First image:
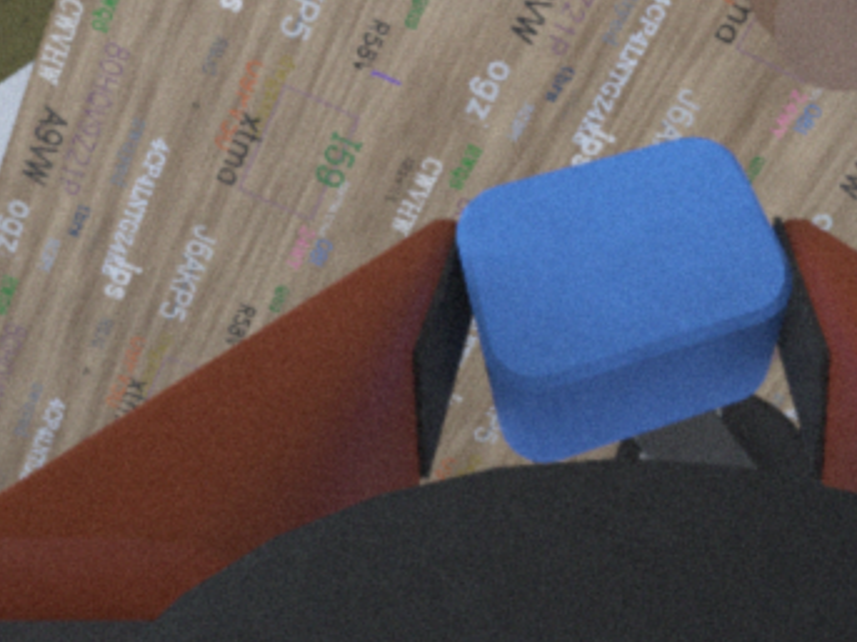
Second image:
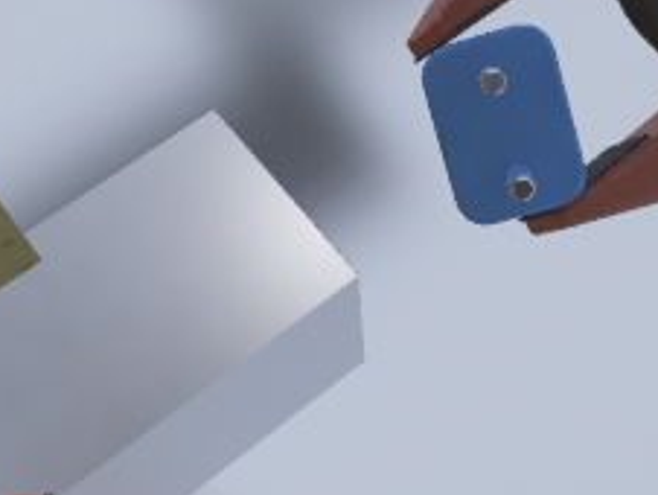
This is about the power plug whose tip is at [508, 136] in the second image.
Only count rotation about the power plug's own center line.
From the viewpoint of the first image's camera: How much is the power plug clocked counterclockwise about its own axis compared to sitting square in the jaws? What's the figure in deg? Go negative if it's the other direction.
+18
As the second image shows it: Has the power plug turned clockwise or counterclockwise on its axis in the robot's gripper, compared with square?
Clockwise
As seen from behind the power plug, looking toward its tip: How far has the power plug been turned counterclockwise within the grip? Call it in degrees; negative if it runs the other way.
+18
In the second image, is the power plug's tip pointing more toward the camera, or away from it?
Toward
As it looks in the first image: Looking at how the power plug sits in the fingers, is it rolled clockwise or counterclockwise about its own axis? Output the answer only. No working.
Counterclockwise
